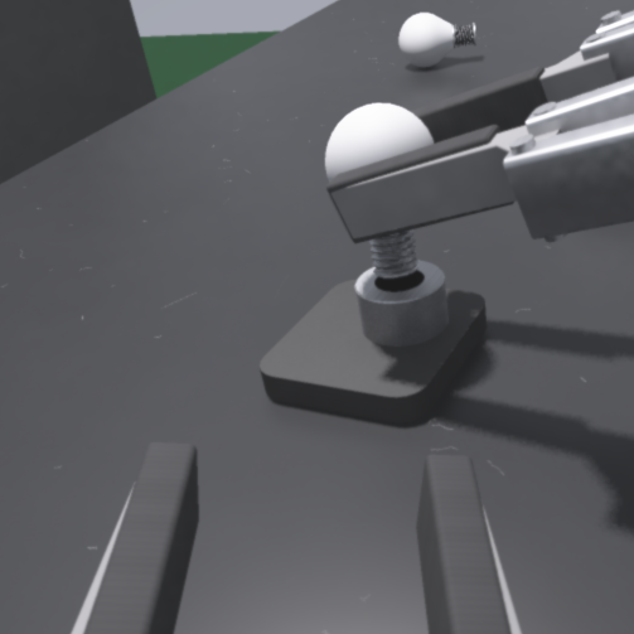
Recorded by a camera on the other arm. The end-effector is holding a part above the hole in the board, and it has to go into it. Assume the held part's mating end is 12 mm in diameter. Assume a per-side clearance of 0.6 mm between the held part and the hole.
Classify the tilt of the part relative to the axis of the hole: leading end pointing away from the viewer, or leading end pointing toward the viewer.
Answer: Toward
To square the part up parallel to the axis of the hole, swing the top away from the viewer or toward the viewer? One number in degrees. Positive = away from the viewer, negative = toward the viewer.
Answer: -8
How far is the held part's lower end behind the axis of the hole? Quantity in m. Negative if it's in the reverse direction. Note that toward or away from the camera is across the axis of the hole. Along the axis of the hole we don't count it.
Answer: -0.001
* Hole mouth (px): (399, 279)
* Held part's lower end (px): (396, 270)
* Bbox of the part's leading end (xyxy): [374, 262, 418, 278]
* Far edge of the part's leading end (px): (395, 263)
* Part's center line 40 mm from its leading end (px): (373, 109)
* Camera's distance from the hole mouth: 22.5 cm
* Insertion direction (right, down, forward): [0.13, 0.81, 0.57]
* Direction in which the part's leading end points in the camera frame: [0.14, 0.89, 0.44]
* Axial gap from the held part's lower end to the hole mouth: 0.003 m
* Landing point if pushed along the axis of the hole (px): (398, 281)
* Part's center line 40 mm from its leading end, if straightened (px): (375, 115)
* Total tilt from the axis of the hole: 8°
